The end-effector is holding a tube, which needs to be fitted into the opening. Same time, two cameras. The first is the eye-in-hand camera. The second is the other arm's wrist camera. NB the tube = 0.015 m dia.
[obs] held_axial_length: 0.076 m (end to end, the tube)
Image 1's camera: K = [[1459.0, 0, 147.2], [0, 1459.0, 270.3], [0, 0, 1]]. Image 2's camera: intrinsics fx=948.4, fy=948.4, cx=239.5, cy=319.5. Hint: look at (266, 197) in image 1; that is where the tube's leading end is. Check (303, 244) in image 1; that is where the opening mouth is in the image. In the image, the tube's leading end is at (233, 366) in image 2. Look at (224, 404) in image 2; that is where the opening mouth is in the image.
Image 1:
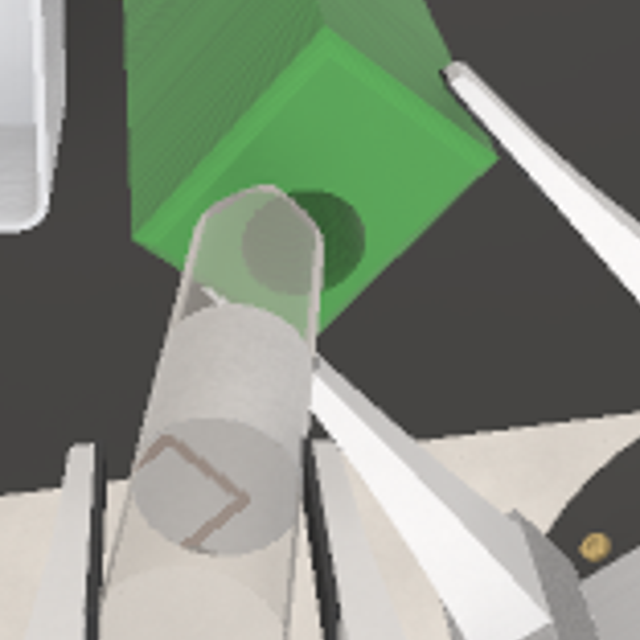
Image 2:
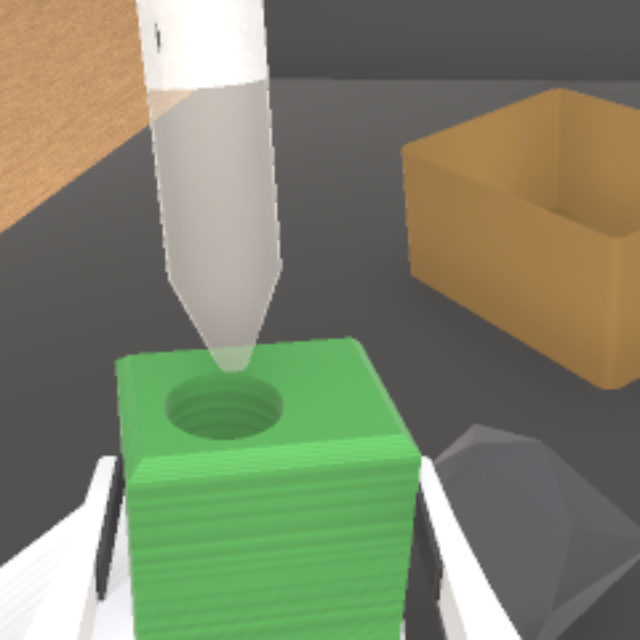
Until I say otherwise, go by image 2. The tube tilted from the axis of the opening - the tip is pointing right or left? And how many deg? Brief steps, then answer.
Tip at (233, 366)
30 mm back along its center line: (213, 147)
If it were straight, that would be at (233, 155)
The difference has a component of 20.9 px left
At about 8.07 px/mm, that's 20.9 / 8.07 = 2.6 mm
Its back end leans asin(2.6 / 30) = 5° that way, so its tip points right
Answer: Right, 5°

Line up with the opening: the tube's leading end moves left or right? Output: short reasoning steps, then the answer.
Tip at (233, 366), opening at (224, 404)
Gap along the axis ≈ 0.5 mm
Pushed straight in, it lands at (233, 369)
Its miss has a component of 9.0 px right
Scale that way ≈ 7.52 px/mm
Offset = 9.0 / 7.52 = 1.2 mm
Answer: Left

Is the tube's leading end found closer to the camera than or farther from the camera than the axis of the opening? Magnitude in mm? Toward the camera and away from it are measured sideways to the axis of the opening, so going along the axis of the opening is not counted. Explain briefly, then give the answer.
Image 2: tip at (233, 366), opening at (224, 404)
Image 1: tip at (266, 197), opening at (303, 244)
Let g be the gap along the axis, d the offset away from image 2's camera, and s the offset to the right in image 2
s ≈ 1.2 mm
In image 2 it looks 5.1 mm out along the axis: 0.83 g + 0.56 d = 5.1
In image 1 it looks -6.4 mm out along the axis: 0.54 g - 0.73 d - 0.41 s = -6.4
Solving: g = 0.5 mm, d = 8.4 mm
Answer: Farther, 8.4 mm

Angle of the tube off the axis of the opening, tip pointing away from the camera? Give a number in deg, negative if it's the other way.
-9
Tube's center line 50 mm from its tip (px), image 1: (224, 441)
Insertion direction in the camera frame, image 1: [-0.03, -0.55, 0.84]
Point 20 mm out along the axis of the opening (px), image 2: (223, 264)
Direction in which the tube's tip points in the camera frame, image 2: [0.08, 0.94, 0.33]
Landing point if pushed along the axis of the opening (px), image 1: (266, 195)

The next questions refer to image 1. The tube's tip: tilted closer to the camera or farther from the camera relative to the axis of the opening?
Farther
